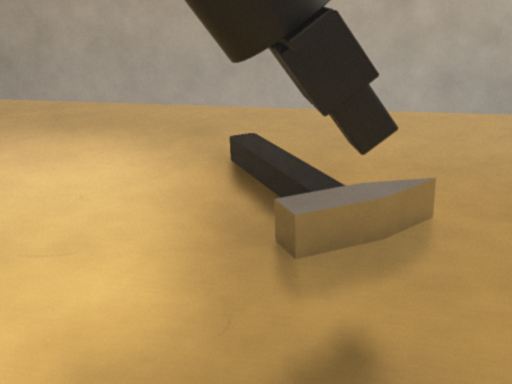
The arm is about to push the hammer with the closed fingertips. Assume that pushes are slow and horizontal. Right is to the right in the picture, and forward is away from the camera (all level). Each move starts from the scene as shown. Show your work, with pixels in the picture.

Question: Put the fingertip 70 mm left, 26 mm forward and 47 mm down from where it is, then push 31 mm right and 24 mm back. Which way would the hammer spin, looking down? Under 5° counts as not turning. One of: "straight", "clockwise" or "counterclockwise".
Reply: Center of mass: (341, 210)
Path: (247, 203) to (300, 217)
Looking along the push, its line passes 35 mm right of the center of mass.
Pushing on the right turns it counterclockwise.
Answer: counterclockwise

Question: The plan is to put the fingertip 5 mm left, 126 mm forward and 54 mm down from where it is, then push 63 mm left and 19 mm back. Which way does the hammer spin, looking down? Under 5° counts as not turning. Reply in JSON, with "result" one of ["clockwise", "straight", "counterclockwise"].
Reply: Center of mass: (341, 210)
Path: (334, 160) to (252, 171)
Looking along the push, its line passes 93 mm right of the center of mass.
Pushing on the right turns it counterclockwise.
Answer: {"result": "counterclockwise"}

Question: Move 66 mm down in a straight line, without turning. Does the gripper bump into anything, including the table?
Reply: Path of the gripper's tip: (373, 136) to (369, 247)
Height above the table: 67 mm to 0 mm
After 34 mm, a finger hits the hammer at (352, 204).
Answer: Yes
